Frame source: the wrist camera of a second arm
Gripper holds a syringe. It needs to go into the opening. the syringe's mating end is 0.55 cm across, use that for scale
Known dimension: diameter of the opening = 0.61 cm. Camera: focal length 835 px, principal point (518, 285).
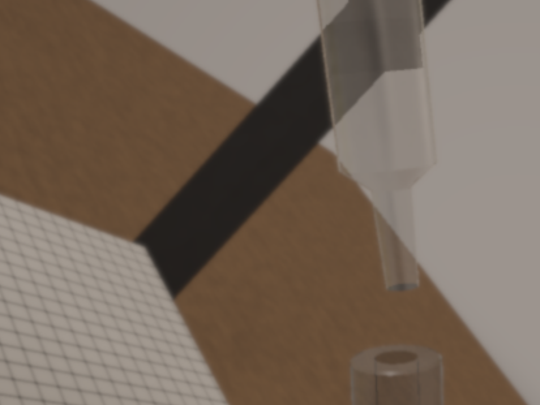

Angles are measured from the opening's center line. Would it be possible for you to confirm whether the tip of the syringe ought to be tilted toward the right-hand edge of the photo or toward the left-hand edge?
It ought to be tilted toward the left-hand edge.

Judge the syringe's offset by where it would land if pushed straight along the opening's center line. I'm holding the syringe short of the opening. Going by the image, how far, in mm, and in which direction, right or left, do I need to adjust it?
1 mm, left

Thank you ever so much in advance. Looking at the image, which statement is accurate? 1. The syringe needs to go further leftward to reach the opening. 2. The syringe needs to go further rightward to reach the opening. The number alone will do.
1

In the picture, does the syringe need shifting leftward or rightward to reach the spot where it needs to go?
It needs shifting leftward.
